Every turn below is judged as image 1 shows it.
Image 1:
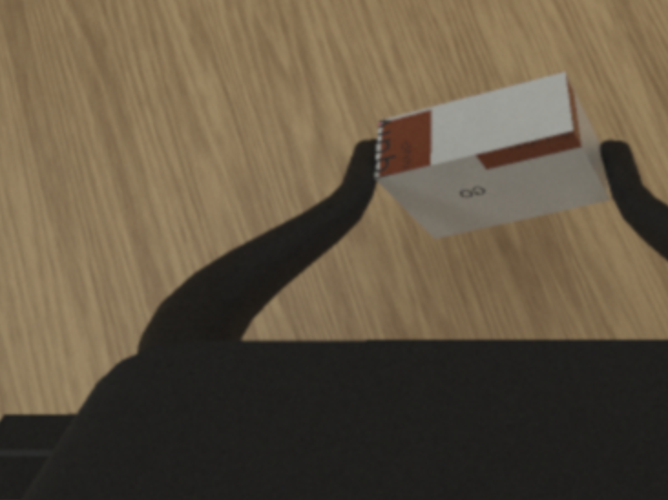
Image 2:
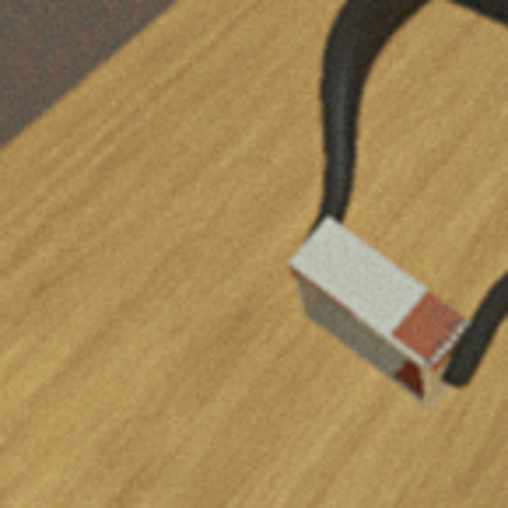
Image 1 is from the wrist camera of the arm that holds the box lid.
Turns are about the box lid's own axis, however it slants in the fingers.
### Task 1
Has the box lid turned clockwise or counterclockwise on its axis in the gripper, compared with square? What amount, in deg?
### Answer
21.0° counterclockwise
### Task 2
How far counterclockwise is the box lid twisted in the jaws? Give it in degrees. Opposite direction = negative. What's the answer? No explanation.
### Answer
21.0
